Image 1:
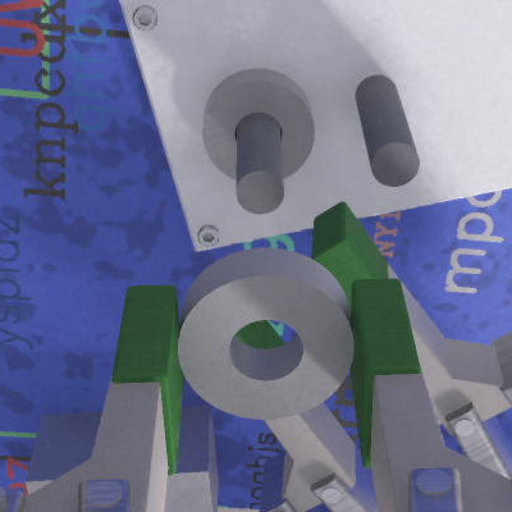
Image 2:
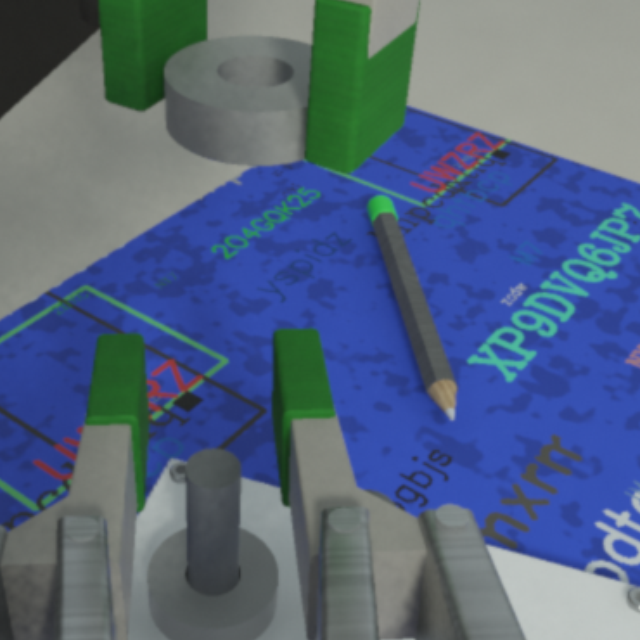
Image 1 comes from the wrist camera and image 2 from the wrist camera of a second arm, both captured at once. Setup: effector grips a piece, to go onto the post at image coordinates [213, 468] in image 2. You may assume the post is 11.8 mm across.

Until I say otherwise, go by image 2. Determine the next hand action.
Move the piece 6.6 mm left and 10.3 mm to the near side. Then slide it straight on.
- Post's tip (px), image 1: [260, 192]
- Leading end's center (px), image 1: [265, 320]
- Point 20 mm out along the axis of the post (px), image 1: [261, 233]
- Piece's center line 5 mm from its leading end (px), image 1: [265, 336]
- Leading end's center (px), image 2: [254, 123]
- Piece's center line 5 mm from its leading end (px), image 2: [255, 96]
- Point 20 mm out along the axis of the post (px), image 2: [213, 396]
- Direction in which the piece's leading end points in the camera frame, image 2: [-0.02, 0.78, 0.63]
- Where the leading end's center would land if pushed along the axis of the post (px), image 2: [244, 434]
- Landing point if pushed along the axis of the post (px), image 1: [260, 146]
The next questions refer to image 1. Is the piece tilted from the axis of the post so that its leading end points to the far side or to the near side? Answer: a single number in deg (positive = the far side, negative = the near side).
0.0
